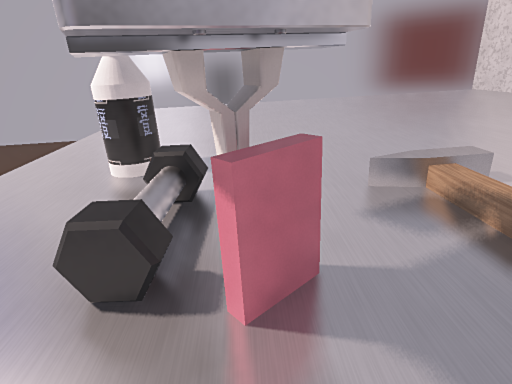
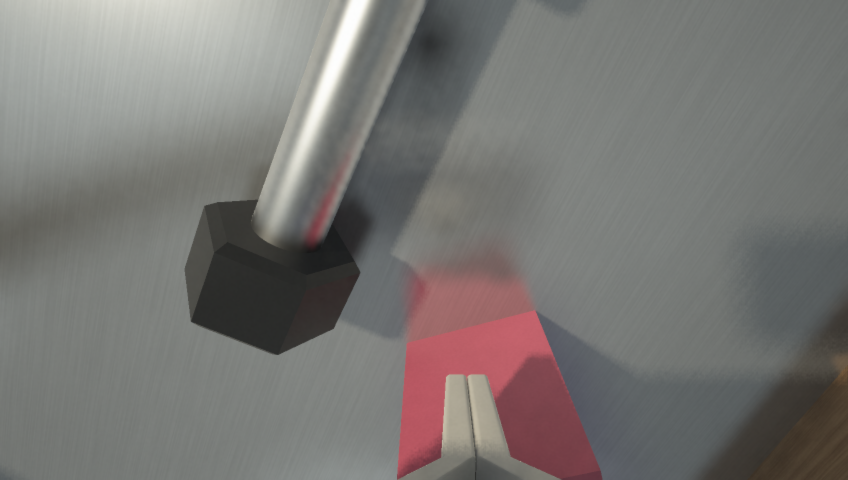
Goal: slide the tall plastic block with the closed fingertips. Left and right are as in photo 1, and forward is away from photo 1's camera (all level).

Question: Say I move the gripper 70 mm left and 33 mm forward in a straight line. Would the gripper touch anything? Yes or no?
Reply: No
